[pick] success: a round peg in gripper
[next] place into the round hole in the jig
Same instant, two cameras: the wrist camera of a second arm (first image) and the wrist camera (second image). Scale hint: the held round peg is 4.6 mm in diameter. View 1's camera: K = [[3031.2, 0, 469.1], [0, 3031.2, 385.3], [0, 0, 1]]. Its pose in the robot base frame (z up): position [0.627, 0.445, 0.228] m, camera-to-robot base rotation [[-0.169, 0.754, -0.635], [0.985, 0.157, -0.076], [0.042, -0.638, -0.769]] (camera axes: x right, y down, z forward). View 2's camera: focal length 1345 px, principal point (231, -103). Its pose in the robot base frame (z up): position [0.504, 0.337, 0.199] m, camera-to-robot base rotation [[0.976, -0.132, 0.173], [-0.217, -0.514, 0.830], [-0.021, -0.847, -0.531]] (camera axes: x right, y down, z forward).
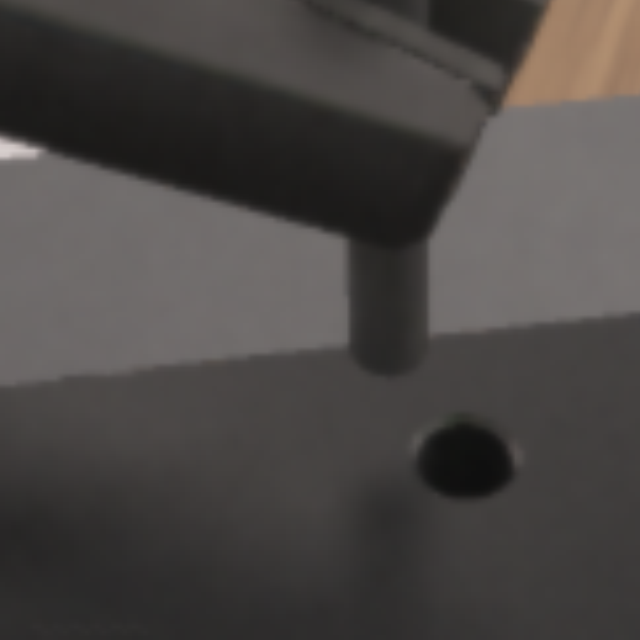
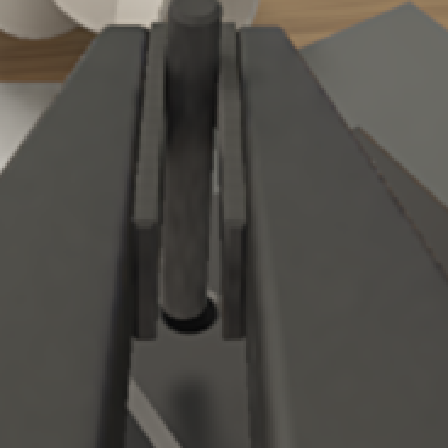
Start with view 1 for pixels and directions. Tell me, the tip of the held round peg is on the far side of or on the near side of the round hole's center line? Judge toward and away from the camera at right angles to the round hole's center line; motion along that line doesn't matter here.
far side
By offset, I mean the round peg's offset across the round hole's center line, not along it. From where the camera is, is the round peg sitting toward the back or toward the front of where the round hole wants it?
back
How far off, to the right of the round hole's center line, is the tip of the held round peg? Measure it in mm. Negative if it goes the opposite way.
-4.7
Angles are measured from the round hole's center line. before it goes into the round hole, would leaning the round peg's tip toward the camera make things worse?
no
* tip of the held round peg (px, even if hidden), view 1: (389, 350)
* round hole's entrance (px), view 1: (464, 456)
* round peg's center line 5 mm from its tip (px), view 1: (388, 296)
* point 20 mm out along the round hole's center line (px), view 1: (480, 224)
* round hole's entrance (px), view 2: (190, 309)
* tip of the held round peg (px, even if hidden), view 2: (183, 303)
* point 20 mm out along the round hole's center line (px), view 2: (182, 167)
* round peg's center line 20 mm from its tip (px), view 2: (189, 152)
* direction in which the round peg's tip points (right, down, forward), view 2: [-0.05, 0.84, 0.54]
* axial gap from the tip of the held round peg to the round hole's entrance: 6.7 mm
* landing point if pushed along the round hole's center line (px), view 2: (185, 349)
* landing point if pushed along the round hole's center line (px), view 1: (386, 424)
